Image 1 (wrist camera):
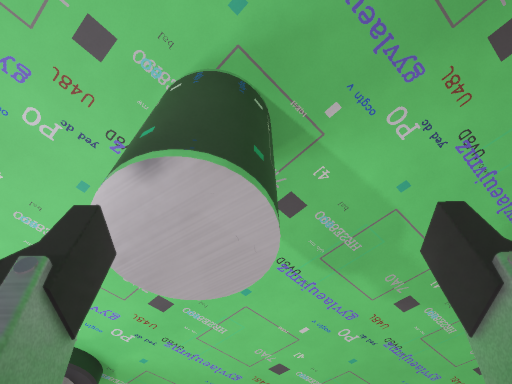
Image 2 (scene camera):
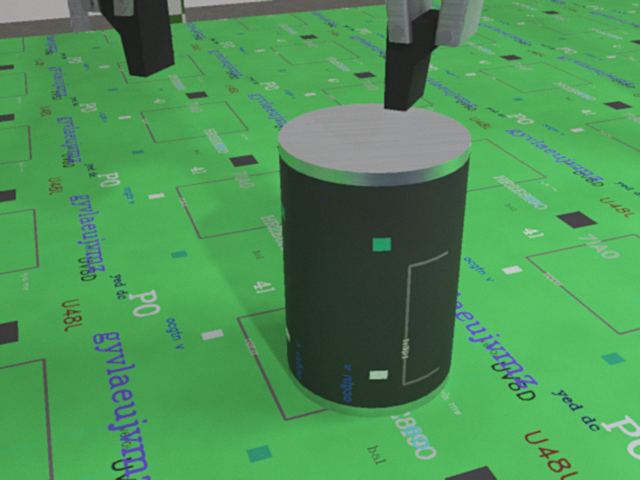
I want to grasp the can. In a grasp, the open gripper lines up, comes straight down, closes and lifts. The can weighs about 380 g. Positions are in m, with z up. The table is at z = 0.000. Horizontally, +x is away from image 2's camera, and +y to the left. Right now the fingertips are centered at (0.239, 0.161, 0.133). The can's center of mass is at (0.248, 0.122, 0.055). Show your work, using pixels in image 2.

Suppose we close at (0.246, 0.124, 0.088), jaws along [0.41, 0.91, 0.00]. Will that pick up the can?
Open fingertips: (263, 171) and (484, 209)
Their height above the table: 0.088 m
Way in: clear.
The fingers overlap it by 0.022 m from their tips.
Width at the pads: 0.073 m
Once gripped, the pads press on it head-on.
Weight: about 380 g
Center of mass: (371, 257), 0.003 m horizontally from the middle of where it's gripped
The pads can hold that.
Answer: Yes
